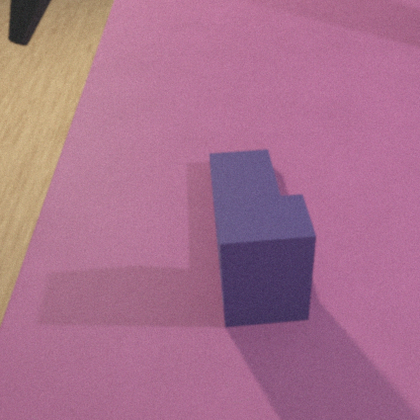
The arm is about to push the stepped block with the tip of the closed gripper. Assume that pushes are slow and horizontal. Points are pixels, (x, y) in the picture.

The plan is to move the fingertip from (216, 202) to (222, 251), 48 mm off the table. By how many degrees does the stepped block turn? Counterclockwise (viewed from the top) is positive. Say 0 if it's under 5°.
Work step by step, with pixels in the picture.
In the picture, it goes mostly down.
The center of mass is at (255, 234). Projected to the push's height, it's at (255, 202).
The push's line passes left of the center of mass.
Pushing down, left of the center of mass, turns it counterclockwise.
Answer: 14
